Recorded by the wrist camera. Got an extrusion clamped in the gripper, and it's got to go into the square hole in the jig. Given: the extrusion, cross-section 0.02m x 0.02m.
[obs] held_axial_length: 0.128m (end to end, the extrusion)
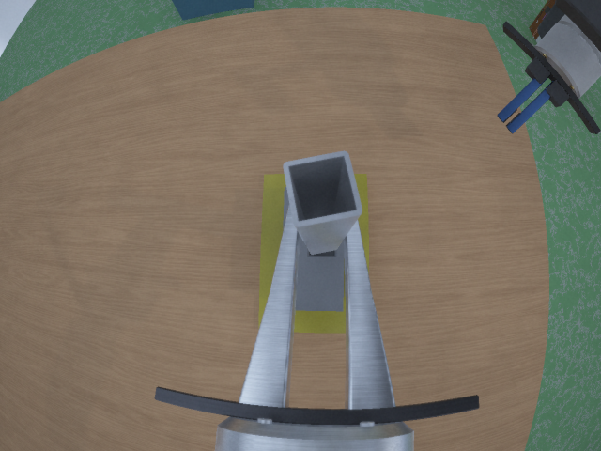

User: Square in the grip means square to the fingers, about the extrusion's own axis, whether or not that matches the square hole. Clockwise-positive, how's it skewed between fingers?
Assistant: -11.4°
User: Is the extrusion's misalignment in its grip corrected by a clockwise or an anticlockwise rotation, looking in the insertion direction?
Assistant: Clockwise
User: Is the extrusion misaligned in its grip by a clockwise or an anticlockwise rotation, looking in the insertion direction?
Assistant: Anticlockwise
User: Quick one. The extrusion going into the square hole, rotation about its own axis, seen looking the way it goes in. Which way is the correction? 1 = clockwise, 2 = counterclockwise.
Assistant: 1
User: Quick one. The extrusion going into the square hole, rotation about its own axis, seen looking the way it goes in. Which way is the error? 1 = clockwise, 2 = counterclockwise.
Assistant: 2
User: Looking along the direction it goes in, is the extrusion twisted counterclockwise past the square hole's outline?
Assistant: Yes.
